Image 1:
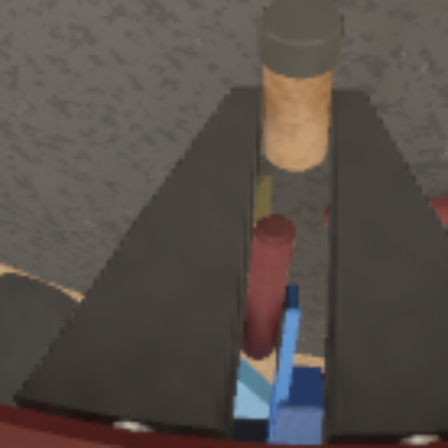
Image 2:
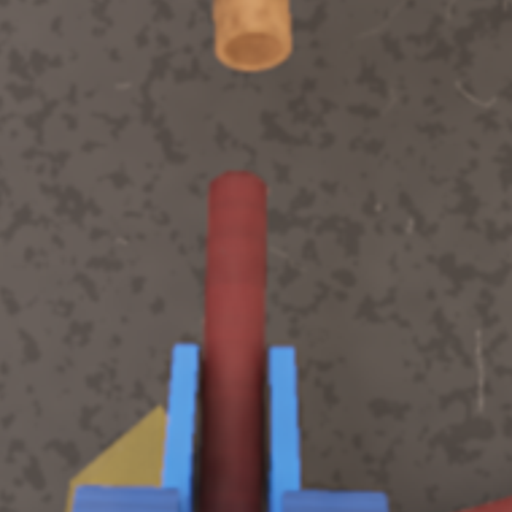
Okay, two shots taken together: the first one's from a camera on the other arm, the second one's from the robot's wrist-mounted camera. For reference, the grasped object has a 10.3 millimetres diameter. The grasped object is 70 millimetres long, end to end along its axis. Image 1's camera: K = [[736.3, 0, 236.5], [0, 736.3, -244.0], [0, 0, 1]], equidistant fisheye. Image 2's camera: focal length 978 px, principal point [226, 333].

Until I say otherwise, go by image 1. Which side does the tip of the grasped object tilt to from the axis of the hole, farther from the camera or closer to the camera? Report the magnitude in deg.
Closer, 0.9°
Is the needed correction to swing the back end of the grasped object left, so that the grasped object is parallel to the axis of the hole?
No
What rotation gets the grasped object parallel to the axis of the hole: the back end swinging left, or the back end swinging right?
Right
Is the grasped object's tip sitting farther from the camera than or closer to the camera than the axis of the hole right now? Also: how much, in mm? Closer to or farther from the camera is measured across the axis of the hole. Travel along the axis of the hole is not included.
Closer, 2.4 mm
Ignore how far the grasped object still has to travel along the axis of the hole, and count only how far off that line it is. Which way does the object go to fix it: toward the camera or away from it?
Away from the camera, 2.4 mm.
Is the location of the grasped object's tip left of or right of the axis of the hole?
Left
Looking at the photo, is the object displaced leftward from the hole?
Yes
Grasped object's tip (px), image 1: [275, 226]
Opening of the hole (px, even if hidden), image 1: [295, 148]
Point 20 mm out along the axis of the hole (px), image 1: [292, 202]
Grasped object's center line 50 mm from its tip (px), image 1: [261, 320]
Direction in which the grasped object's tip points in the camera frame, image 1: [0.04, -0.95, -0.29]
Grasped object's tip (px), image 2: [238, 178]
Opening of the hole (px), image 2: [253, 49]
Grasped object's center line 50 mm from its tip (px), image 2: [231, 466]
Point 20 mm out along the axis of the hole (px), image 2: [258, 147]
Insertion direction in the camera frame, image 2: [-0.03, -0.96, 0.29]
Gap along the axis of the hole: 27.1 mm
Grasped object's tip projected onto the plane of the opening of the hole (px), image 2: [232, 42]
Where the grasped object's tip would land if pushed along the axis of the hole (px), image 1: [277, 155]
